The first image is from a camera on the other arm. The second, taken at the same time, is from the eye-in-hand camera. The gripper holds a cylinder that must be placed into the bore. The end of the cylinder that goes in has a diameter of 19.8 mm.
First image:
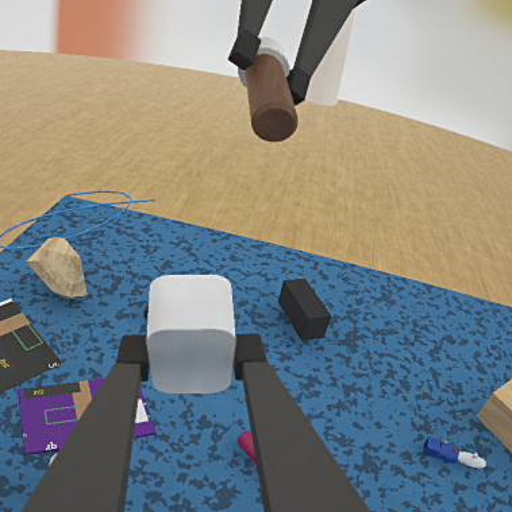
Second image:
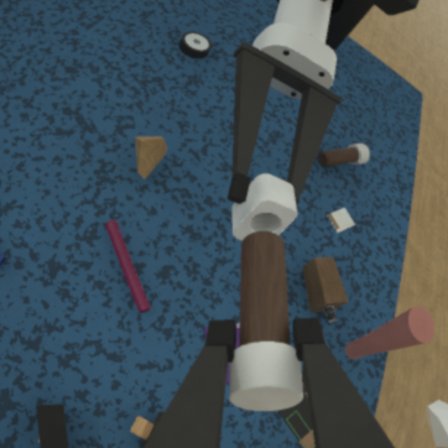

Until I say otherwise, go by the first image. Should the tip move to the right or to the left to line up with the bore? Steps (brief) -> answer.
Tip at (275, 124), bore at (190, 309)
Gap along the axis ≈ 61.3 mm
Pushed straight in, it lands at (302, 221)
Its miss has a component of 120.2 px to the right
Scale that way ≈ 2.9 px/mm
Offset = 120.2 / 2.9 = 41.4 mm
Final answer: Left

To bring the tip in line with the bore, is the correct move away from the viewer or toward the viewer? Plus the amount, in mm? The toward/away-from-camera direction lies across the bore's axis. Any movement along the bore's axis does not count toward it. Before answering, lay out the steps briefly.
The first image: tip at (275, 124), bore at (190, 309)
The second image: tip at (262, 242), bore at (265, 223)
Let g be the gap along the axis, d the offset away from the first image's camera, and s the offset to the right in the first image
s ≈ 41.4 mm
In the first image it looks 75.3 mm out along the axis: 0.79 g - 0.61 d + 0.09 s = 75.3
In the second image it looks 8.3 mm out along the axis: 0.75 g + 0.47 d - 0.47 s = 8.3
Solving: g = 61.0 mm, d = -38.3 mm
Final answer: Away, 38.3 mm

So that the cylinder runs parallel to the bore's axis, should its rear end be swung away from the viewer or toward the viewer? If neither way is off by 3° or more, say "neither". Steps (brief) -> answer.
Tip at (275, 124)
50 mm back along its center line: (265, 77)
If it were straight, that would be at (260, 76)
The difference has a component of 1.4 px away from the viewer
At about 1.77 px/mm, that's 1.4 / 1.77 = 0.8 mm
Its rear end leans asin(0.8 / 50) = 1° that way, so its tip points toward the viewer
Final answer: neither
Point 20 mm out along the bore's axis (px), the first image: (190, 270)
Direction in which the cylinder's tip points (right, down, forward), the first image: [-0.02, 0.74, -0.68]
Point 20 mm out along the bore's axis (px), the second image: (267, 247)
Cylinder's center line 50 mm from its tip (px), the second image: (264, 339)
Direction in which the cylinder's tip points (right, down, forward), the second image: [-0.03, -0.80, 0.60]
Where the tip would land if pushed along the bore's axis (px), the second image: (256, 156)

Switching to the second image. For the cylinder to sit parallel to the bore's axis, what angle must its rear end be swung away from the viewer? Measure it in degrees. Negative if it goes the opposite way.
+1

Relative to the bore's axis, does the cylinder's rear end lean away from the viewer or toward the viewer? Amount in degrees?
Toward, 1°
